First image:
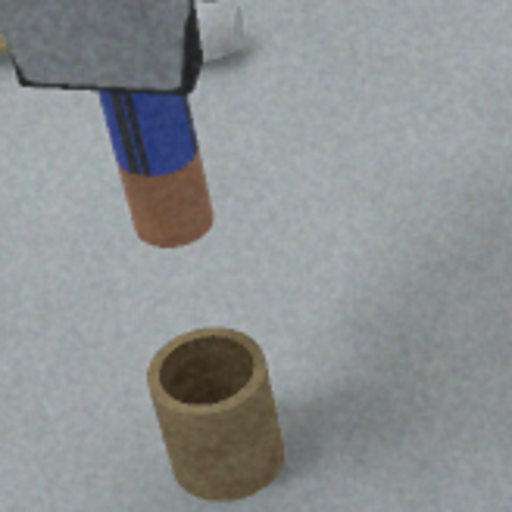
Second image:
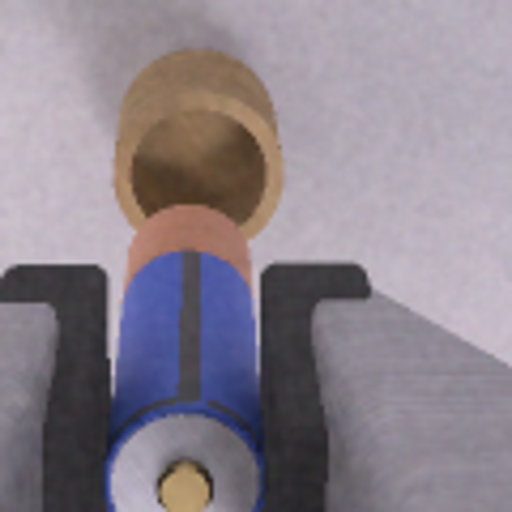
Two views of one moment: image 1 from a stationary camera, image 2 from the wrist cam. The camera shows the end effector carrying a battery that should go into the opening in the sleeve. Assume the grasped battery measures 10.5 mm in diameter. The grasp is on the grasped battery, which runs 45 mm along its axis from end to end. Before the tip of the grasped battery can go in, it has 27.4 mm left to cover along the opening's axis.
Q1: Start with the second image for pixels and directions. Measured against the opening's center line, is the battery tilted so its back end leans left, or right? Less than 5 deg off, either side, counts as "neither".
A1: neither
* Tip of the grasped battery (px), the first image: (174, 222)
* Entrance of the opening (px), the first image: (206, 370)
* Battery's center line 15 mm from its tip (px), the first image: (152, 133)
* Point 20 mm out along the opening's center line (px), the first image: (181, 269)
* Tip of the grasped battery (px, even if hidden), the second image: (188, 261)
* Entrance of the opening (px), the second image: (198, 175)
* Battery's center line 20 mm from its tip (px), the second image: (187, 347)
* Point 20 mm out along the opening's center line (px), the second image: (200, 238)
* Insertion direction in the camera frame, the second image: [-0.04, -0.23, 0.97]
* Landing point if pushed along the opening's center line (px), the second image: (187, 172)
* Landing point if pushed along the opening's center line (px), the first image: (209, 364)
